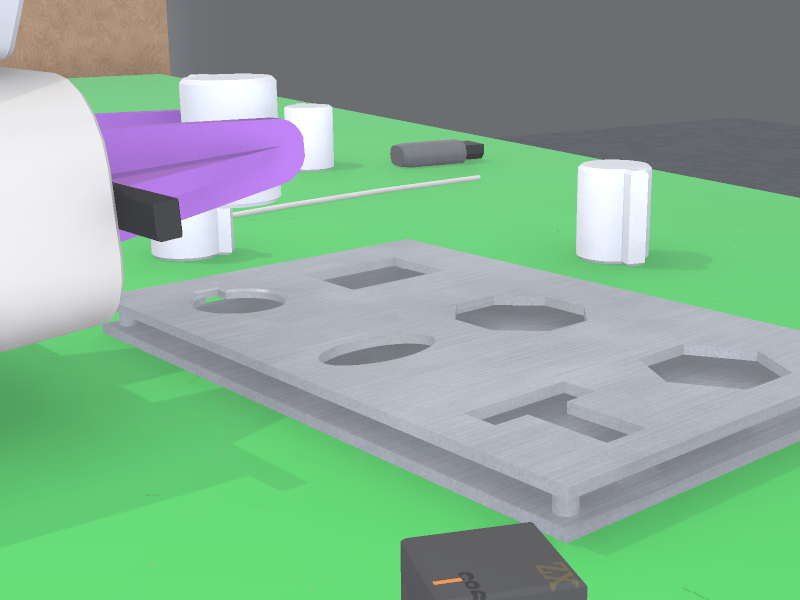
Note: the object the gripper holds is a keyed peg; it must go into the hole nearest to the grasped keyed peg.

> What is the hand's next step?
It's lined up and straight, so guide it straight in.
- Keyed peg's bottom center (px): [234, 200]
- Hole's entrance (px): [239, 300]
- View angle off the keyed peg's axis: 80°
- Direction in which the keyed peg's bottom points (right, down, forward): [0.02, 0.97, 0.25]
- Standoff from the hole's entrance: 29 mm
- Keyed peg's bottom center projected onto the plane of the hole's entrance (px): [239, 300]
